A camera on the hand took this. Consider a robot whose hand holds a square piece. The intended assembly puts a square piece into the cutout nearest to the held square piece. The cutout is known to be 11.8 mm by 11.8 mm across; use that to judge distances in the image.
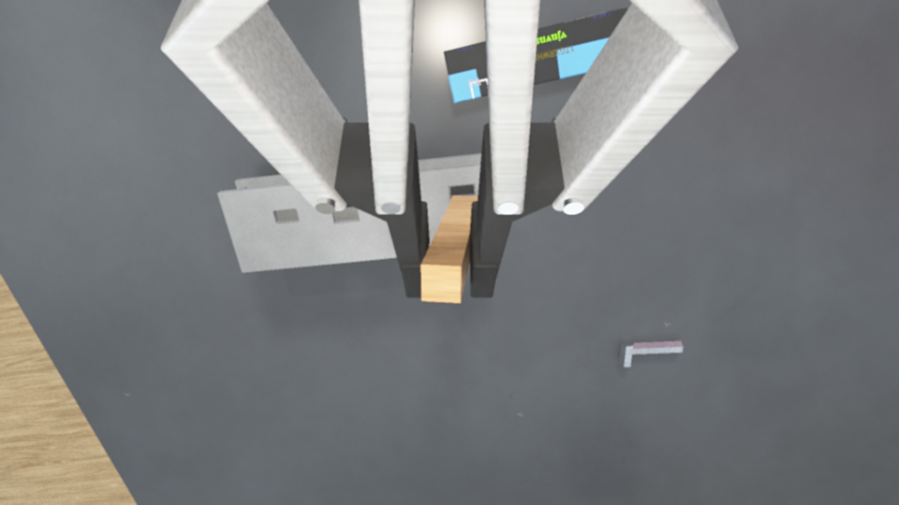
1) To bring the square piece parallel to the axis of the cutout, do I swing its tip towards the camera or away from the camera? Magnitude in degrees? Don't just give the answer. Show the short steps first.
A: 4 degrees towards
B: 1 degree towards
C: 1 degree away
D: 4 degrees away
If it were straight, the square piece would be seen about 19° from end-on
It's seen about 15° from end-on
Its rear end leans 19 - 15 = 4° towards the camera, so its tip points away from the camera
Answer: A
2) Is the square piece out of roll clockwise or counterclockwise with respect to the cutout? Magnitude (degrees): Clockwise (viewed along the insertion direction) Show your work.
Across its tip, its midline runs from (452,207) to (478,208)
Matched to the cutout, that would run from (453,209) to (478,207)
So it's rolled about 6° clockwise
Answer: Clockwise, 6 degrees
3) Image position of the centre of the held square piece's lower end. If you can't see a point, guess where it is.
(465,208)
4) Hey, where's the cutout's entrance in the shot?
(462,198)
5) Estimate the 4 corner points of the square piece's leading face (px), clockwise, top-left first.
(453,195), (478,196), (478,220), (452,220)
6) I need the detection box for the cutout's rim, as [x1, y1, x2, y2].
[448, 184, 476, 211]
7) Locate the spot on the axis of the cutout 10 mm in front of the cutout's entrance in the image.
(463,205)
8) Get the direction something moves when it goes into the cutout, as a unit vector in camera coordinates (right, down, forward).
[0.00, -0.41, 0.91]
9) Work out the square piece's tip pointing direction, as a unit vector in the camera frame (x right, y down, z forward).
[0.11, -0.34, 0.93]
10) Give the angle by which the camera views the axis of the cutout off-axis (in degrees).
18 degrees
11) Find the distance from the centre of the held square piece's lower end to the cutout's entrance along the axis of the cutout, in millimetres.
14.1 mm
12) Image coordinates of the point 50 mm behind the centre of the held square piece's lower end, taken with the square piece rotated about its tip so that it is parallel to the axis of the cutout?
(469,255)
